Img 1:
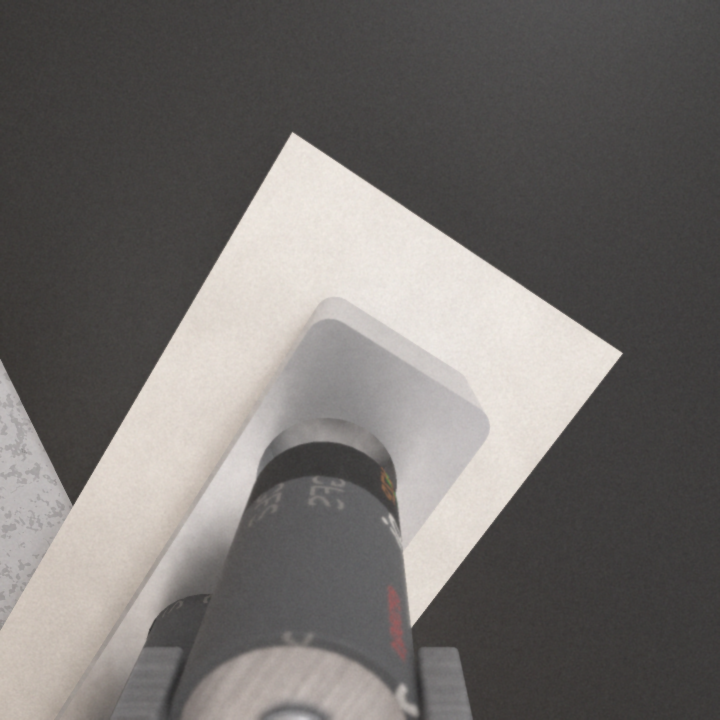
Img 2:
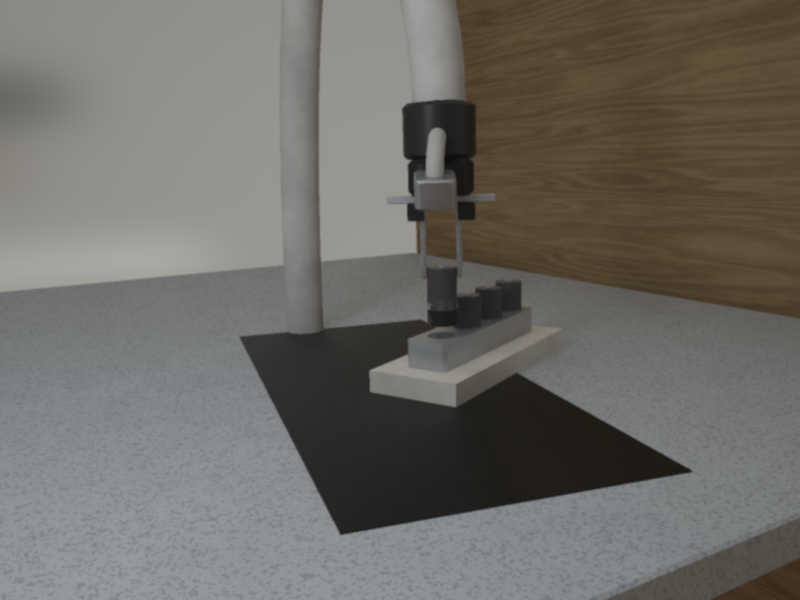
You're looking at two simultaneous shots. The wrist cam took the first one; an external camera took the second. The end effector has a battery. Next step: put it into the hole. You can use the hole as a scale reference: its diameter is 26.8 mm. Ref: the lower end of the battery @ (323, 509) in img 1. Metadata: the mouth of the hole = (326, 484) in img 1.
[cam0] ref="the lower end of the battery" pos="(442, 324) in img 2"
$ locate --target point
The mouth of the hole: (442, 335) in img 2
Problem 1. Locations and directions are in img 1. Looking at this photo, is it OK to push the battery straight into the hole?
Yes. It's lined up and straight, so slide it straight in.
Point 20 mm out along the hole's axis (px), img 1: (320, 539)
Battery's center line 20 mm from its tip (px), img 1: (315, 575)
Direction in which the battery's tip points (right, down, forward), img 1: [0.01, -0.25, 0.97]
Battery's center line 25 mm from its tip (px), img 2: (442, 295)
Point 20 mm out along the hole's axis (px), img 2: (442, 313)
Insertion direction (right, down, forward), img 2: [0.03, 0.98, 0.18]
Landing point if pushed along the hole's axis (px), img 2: (442, 335)
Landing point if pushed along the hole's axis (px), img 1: (326, 484)
